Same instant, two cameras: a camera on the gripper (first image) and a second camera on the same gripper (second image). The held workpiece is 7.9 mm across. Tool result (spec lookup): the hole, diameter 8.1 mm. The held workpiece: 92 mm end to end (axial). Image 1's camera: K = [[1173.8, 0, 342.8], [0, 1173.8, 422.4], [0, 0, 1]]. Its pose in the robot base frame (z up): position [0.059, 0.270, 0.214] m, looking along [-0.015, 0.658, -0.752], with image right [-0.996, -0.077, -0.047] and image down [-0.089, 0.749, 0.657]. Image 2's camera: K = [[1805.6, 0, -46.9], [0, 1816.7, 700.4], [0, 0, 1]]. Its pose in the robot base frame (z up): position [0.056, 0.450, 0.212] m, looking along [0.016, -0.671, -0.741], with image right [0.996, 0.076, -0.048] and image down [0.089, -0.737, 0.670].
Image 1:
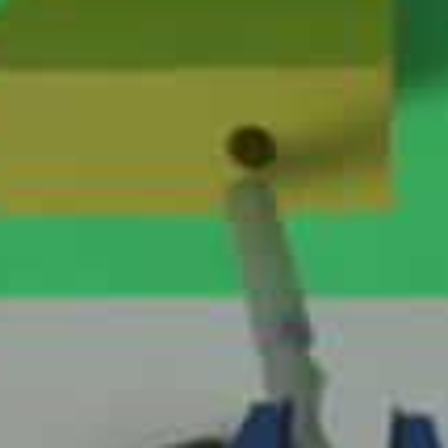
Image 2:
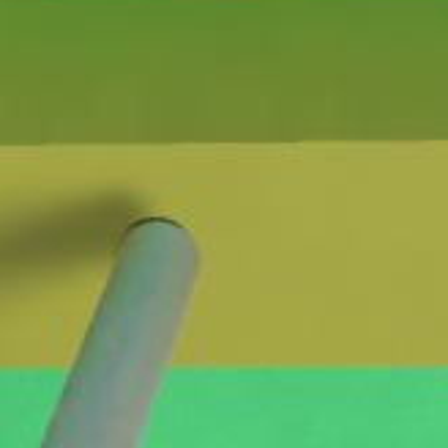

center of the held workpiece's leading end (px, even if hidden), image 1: (247, 196)
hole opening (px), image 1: (252, 148)
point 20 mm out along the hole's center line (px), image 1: (237, 213)
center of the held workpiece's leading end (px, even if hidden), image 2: (162, 254)
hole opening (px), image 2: (154, 254)
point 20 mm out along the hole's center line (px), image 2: (161, 358)
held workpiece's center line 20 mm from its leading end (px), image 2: (118, 370)
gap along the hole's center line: 7.8 mm
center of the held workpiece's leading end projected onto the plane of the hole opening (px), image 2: (159, 216)
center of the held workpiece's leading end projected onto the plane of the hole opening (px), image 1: (252, 171)
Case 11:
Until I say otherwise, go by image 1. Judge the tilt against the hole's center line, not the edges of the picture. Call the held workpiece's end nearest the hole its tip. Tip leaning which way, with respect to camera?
Away from the camera.
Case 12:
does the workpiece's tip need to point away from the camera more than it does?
no
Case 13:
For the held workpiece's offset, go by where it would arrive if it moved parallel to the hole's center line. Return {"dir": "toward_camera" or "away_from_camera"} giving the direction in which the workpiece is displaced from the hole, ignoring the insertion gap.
{"dir": "away_from_camera"}
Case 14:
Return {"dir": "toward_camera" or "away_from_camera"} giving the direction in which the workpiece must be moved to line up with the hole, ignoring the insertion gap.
{"dir": "toward_camera"}
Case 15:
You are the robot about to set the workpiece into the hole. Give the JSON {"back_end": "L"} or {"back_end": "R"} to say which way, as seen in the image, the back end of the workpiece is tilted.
{"back_end": "R"}
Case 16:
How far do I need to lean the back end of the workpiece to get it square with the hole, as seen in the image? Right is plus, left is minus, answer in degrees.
-12.1°
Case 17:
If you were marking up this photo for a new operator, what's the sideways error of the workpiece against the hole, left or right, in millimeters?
Right, 0.8 mm
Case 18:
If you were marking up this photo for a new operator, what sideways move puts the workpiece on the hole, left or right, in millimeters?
Left, 0.8 mm
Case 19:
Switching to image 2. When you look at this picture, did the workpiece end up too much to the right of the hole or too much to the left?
right
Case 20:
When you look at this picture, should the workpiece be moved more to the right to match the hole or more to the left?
left
